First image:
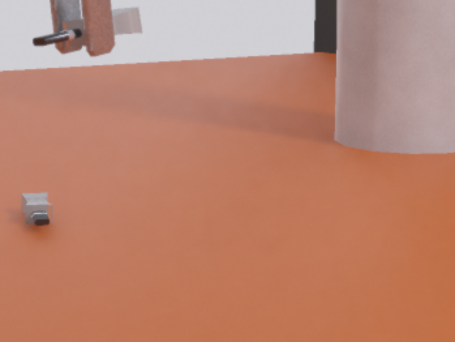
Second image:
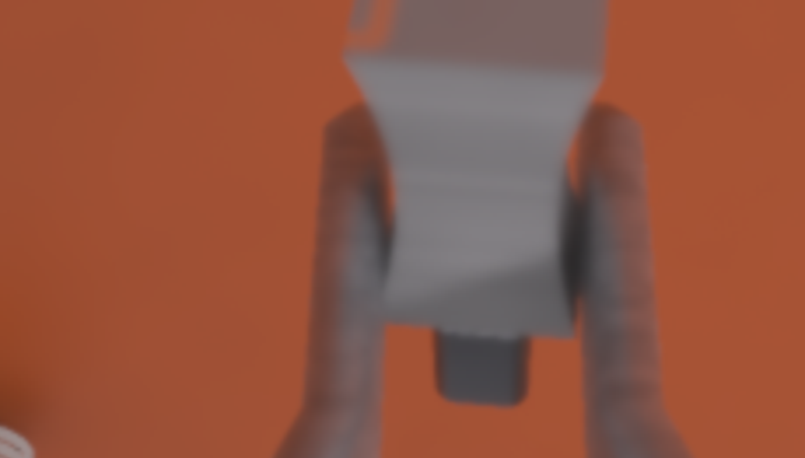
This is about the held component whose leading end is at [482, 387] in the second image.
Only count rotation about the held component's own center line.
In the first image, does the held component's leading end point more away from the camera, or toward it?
toward
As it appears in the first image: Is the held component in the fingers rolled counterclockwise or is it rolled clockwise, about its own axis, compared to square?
counterclockwise
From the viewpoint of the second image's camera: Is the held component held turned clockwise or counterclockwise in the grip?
clockwise
